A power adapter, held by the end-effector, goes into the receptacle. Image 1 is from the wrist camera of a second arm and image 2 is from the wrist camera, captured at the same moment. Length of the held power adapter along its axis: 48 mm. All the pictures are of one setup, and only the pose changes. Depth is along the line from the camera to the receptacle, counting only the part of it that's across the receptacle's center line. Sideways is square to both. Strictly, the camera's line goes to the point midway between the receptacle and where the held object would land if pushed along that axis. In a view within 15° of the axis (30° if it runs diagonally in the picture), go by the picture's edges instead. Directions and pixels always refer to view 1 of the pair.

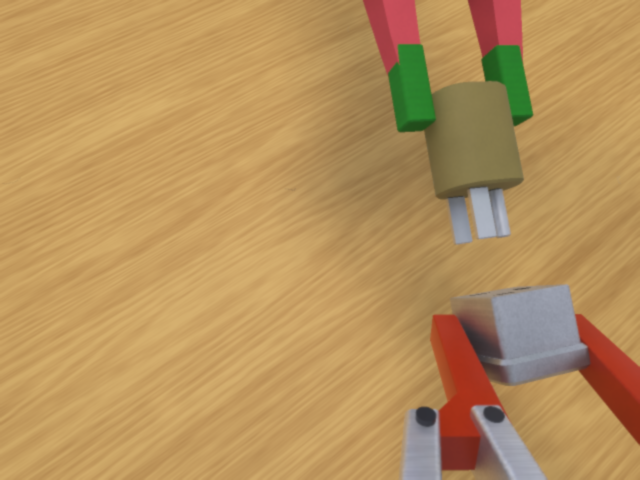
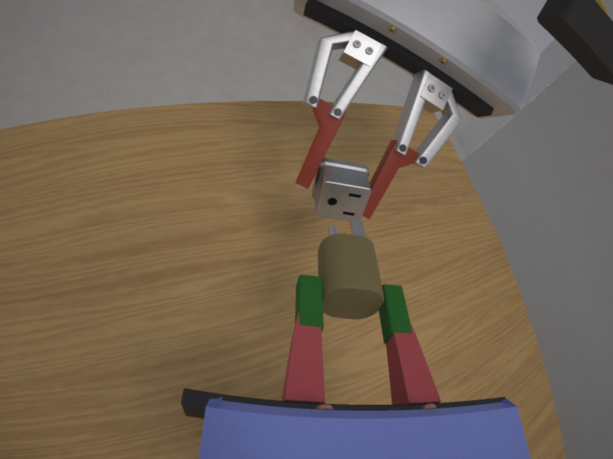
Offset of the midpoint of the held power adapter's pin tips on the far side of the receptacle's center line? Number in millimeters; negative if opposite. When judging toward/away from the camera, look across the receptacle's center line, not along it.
3.2
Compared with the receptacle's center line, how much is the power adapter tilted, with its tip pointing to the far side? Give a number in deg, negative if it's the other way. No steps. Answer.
0
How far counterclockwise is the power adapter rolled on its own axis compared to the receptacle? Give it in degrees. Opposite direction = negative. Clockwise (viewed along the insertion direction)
0

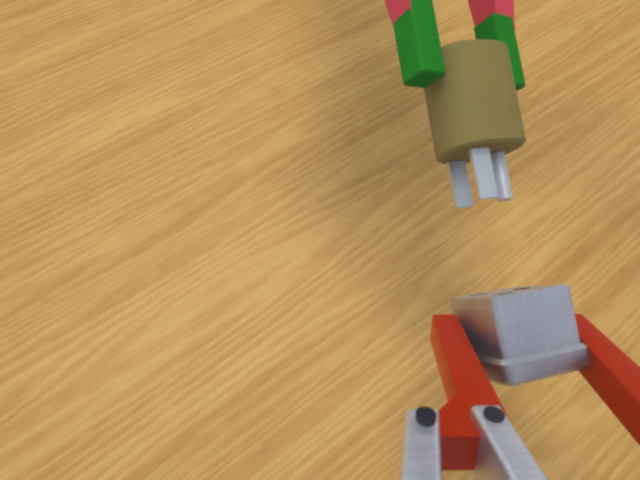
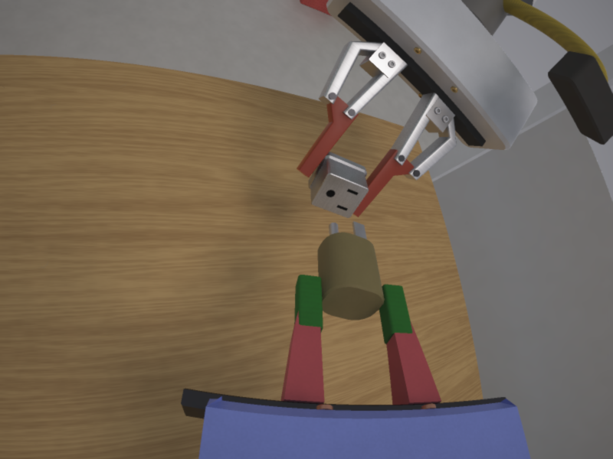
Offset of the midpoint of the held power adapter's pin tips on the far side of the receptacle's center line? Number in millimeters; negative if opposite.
0.1
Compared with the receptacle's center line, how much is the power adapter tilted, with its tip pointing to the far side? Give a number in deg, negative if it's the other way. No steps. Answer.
0
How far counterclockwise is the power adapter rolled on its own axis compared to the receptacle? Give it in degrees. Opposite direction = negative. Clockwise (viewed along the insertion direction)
0

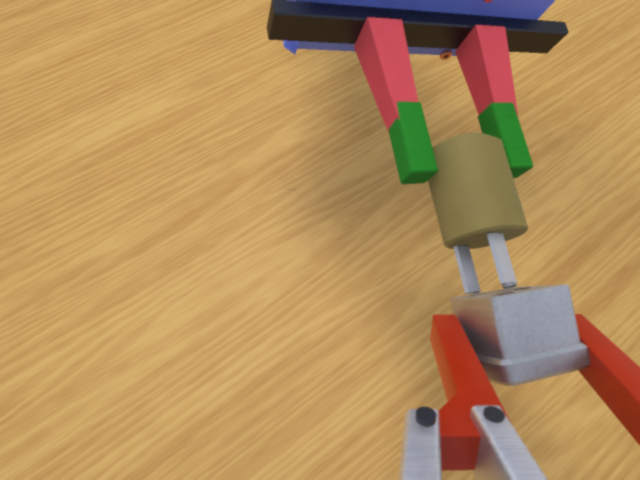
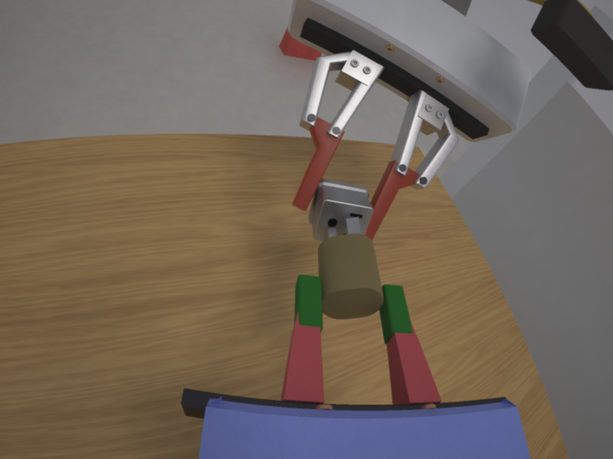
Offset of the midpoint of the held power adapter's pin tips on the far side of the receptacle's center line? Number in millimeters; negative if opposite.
1.4
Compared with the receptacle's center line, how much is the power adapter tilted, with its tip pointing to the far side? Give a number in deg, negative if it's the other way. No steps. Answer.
-8
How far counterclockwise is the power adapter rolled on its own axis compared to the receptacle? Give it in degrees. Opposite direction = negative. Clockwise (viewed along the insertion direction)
22

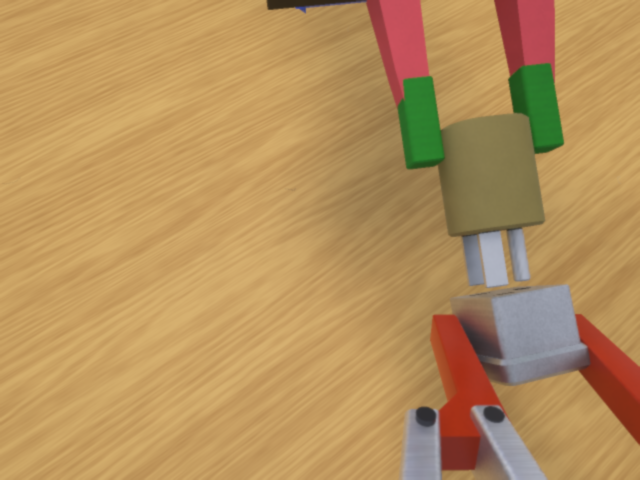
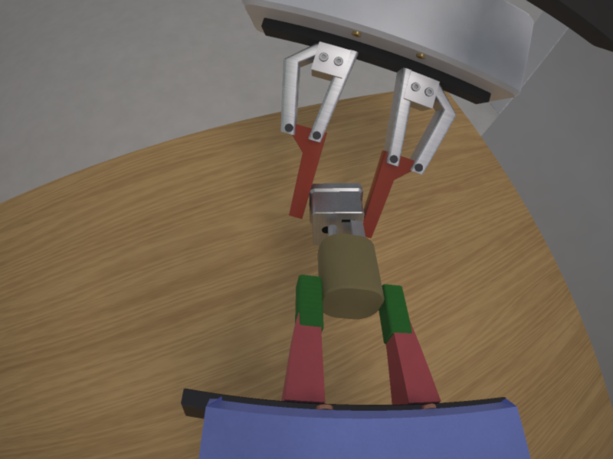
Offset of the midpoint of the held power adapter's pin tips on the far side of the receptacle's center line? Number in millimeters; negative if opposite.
-4.1
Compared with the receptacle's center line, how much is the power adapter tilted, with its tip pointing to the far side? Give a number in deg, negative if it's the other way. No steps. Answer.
2
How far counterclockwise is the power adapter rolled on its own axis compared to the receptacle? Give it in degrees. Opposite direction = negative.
-12
